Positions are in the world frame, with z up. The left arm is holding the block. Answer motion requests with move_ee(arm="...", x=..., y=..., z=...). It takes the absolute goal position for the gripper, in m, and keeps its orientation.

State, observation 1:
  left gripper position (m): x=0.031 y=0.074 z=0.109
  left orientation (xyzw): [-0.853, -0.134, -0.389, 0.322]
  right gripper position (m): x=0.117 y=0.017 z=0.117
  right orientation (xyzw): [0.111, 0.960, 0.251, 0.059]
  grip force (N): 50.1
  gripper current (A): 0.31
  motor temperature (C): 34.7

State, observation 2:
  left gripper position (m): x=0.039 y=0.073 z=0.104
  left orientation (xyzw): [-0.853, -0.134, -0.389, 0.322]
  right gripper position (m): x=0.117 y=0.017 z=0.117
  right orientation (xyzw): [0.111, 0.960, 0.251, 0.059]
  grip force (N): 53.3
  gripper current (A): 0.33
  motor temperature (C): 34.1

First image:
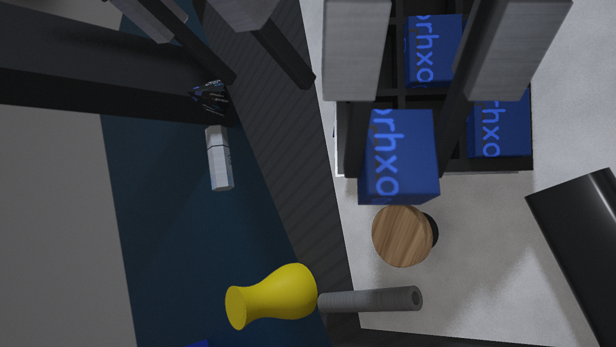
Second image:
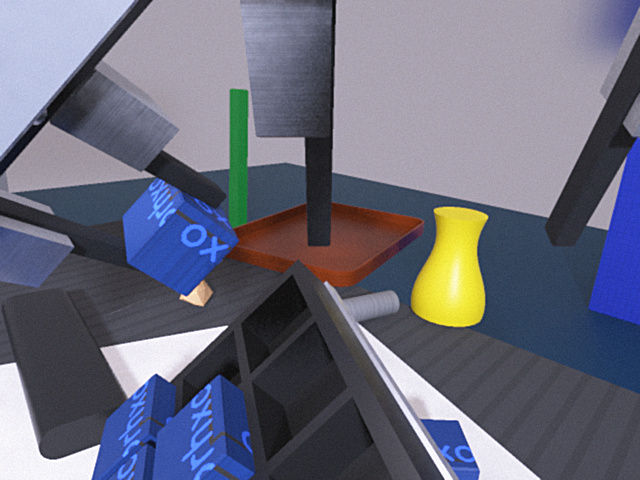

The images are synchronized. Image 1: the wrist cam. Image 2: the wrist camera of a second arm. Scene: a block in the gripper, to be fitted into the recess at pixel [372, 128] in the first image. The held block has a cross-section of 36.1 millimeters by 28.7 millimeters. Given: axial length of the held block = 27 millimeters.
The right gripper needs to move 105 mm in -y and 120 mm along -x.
move_ee(arm="right", x=-0.003, y=-0.088, z=0.117)
